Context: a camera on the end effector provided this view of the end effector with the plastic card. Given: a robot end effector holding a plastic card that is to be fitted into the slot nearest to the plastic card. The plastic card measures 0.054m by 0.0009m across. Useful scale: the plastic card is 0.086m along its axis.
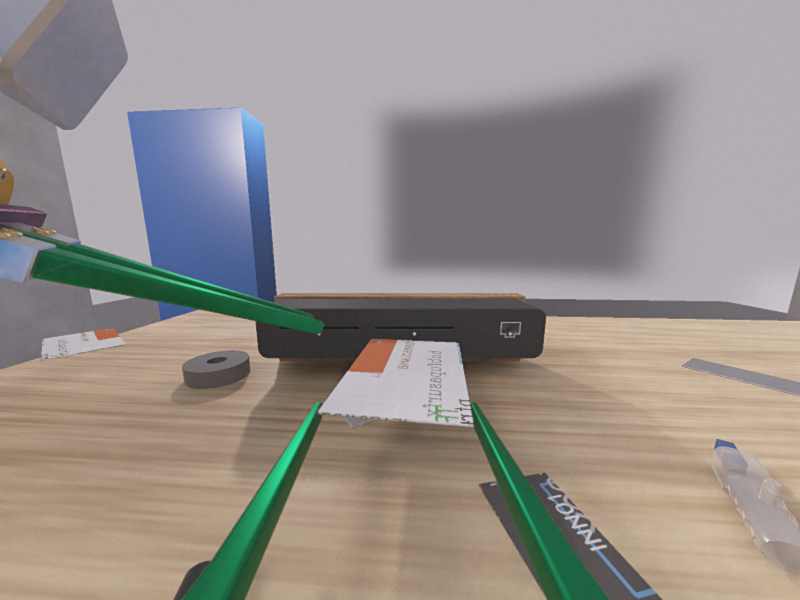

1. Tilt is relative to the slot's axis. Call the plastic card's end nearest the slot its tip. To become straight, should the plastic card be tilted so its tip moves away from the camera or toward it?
It should be tilted so its tip moves toward the camera.
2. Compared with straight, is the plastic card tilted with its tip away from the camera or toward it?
It's tilted with its tip away from the camera.
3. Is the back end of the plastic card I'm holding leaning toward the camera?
Yes.
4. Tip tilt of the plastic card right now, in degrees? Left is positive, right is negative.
-8°
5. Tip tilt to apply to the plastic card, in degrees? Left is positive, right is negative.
+8°
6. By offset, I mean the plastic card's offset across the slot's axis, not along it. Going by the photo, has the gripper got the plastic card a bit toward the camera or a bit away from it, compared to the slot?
A bit away from the camera, 2.0 mm.
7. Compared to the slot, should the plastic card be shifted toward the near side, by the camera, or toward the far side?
Toward the near side, 2.0 mm.
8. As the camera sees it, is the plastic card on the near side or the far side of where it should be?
the far side
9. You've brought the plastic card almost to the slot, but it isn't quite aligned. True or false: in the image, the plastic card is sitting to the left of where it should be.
True
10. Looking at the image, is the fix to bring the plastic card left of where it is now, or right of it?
The fix is to bring it right.
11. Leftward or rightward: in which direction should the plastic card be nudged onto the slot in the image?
Rightward
